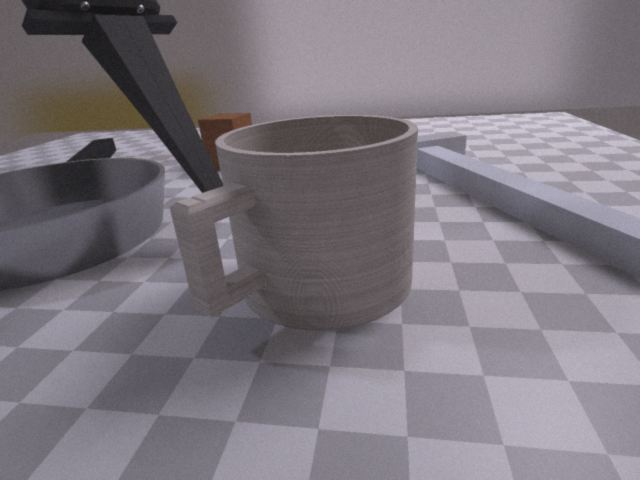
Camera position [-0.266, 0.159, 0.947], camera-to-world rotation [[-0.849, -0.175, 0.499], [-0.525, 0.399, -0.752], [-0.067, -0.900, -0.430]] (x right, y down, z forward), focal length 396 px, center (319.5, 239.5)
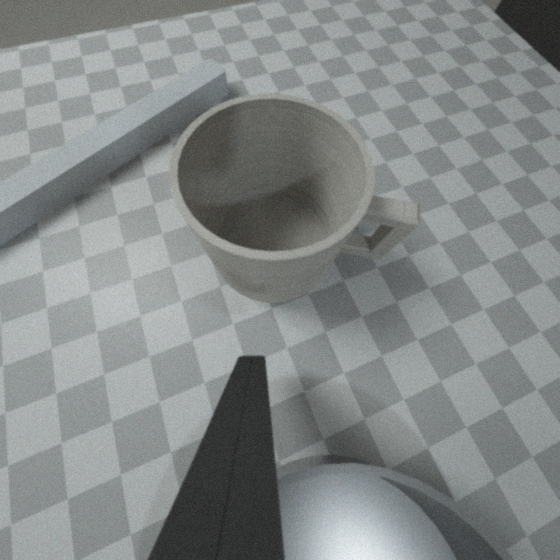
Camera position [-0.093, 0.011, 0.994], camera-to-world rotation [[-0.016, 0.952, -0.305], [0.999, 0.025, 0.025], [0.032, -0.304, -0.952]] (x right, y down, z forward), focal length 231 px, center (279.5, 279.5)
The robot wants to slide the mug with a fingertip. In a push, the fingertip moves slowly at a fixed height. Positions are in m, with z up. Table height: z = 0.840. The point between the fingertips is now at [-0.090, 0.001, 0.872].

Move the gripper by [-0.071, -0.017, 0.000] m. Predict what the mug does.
It slides, and turns clockwise by about 25° (seen from above).
